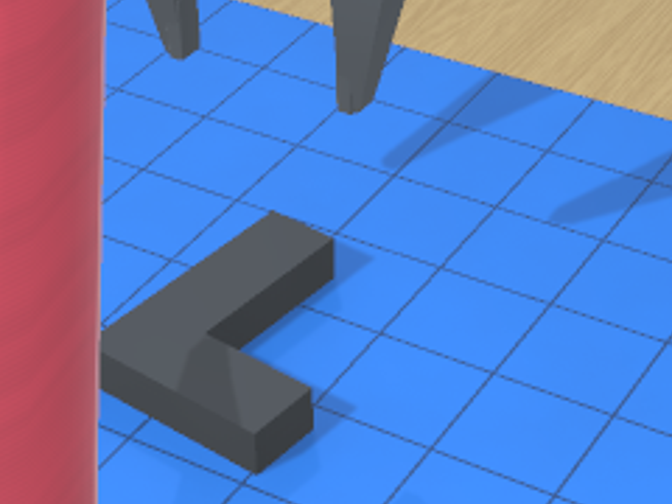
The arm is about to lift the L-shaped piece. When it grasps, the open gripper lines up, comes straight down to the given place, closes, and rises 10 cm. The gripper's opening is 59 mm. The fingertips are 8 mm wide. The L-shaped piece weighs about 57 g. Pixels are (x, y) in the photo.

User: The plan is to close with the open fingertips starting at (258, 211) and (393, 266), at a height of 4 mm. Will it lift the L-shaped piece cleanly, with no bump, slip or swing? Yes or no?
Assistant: No
